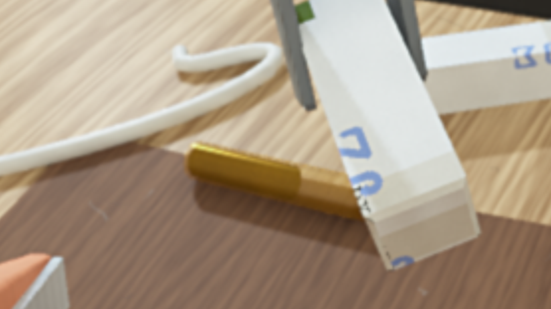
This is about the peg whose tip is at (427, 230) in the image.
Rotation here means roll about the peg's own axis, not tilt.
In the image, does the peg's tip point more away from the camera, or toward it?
toward
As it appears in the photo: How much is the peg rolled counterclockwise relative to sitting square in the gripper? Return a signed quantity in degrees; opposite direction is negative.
10.0
